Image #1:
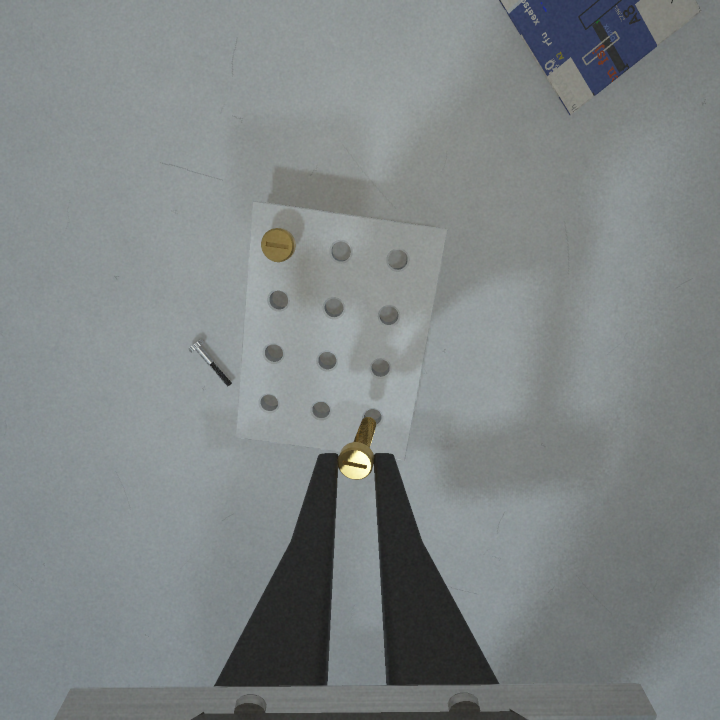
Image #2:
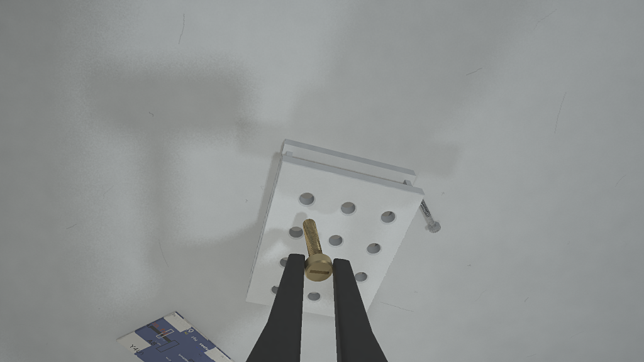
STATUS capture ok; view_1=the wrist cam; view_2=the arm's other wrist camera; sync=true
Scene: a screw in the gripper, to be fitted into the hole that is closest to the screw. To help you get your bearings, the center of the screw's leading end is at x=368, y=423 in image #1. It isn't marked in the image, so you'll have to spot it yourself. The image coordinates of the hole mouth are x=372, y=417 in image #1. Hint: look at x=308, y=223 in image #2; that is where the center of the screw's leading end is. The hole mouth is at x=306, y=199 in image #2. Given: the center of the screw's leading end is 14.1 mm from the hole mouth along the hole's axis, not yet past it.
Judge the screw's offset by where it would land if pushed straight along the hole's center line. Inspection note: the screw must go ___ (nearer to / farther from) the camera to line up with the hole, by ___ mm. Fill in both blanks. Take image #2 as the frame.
Nearer to, 3.9 mm
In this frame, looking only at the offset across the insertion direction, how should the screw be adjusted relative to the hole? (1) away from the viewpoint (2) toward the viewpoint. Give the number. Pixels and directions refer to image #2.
2
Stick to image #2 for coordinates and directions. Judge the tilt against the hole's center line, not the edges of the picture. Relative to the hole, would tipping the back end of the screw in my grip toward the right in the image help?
No
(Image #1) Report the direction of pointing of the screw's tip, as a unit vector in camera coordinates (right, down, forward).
[0.16, -0.29, 0.94]
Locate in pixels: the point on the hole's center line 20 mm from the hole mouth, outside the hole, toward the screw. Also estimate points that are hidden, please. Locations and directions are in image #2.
x=306, y=224
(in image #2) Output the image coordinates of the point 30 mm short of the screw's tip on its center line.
x=318, y=270
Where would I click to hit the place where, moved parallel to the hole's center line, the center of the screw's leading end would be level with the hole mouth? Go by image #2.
x=309, y=206
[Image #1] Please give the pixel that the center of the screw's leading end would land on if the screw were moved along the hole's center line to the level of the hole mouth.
x=368, y=409
